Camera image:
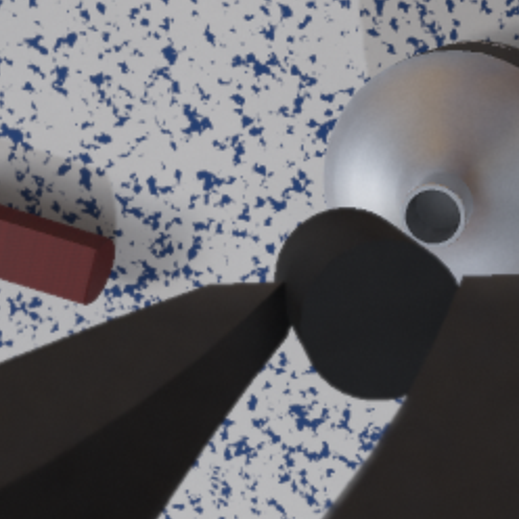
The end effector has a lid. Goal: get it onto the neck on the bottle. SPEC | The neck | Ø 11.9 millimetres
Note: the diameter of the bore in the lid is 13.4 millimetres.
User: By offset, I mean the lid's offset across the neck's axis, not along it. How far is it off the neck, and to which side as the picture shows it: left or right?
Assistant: 3.2 mm to the left
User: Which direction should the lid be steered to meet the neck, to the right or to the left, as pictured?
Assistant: It should be steered to the right.
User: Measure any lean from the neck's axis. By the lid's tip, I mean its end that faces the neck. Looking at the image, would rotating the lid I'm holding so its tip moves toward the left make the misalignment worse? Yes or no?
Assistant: Yes
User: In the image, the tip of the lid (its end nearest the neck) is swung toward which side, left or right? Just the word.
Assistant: left
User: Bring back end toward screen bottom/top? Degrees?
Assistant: Toward screen bottom, 2.0°
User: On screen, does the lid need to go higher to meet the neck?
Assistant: No
